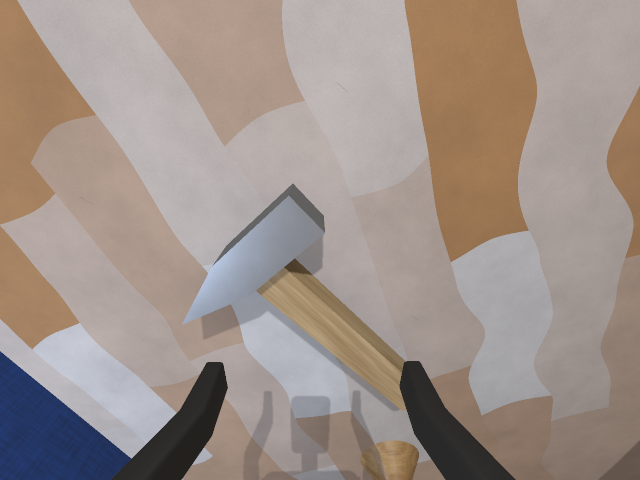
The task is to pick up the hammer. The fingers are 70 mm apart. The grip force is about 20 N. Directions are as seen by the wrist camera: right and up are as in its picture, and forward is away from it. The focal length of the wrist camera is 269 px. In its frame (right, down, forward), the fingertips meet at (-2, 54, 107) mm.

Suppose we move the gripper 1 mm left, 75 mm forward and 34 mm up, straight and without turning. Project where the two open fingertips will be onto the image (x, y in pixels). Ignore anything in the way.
(262, 269) and (366, 269)

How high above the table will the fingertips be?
21 mm

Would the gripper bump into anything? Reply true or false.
true
